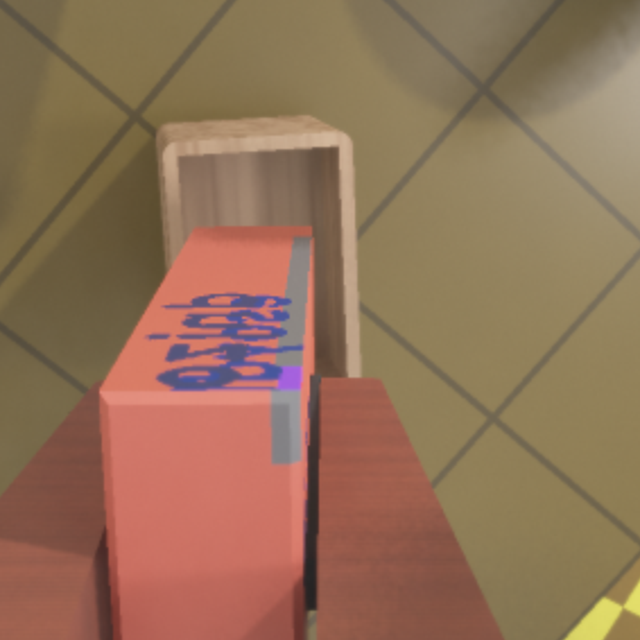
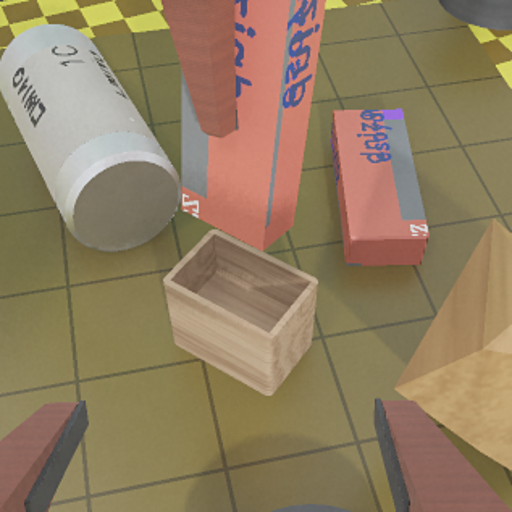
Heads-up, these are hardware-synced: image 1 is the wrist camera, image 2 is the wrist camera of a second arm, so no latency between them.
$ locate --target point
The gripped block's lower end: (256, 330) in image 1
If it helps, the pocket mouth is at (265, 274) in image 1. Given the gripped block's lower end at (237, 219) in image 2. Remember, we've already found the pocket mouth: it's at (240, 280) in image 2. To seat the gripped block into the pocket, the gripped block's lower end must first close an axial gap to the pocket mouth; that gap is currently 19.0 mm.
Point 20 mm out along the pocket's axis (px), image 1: (284, 306)
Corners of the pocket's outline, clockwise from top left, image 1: (177, 156), (338, 145), (348, 385), (194, 399)
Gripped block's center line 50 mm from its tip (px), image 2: (251, 22)
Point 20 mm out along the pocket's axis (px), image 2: (238, 229)
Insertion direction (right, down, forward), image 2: [0.00, 0.54, 0.84]
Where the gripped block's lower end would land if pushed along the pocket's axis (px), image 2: (239, 268)
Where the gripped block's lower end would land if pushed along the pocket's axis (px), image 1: (241, 297)

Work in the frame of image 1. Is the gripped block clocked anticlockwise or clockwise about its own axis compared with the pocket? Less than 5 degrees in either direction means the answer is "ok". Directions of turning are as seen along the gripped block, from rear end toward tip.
ok

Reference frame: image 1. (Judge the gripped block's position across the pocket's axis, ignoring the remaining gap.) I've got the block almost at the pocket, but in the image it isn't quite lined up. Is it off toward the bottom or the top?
bottom

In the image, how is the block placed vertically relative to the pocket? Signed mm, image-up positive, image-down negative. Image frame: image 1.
-3.0 mm

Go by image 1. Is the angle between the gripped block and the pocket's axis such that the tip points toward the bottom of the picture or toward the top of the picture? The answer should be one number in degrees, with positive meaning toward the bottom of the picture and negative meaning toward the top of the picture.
-1

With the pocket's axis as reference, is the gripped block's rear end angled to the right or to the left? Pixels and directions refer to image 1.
Left

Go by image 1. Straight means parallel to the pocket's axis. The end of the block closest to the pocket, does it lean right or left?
It leans right.

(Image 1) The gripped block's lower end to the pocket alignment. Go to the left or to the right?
Right

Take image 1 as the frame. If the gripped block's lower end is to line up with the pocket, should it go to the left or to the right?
Right
